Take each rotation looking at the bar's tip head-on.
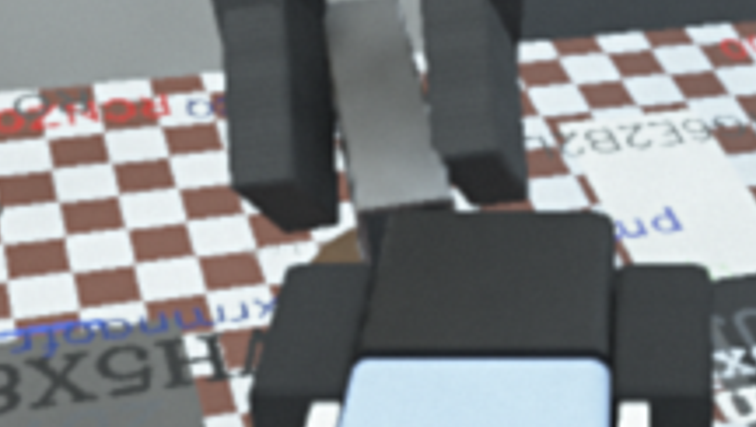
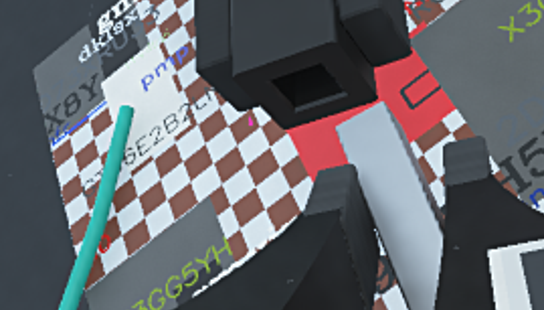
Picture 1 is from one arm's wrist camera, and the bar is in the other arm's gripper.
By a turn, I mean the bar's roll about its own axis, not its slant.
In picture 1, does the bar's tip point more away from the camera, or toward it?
toward
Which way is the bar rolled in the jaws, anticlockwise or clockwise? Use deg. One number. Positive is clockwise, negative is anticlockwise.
9
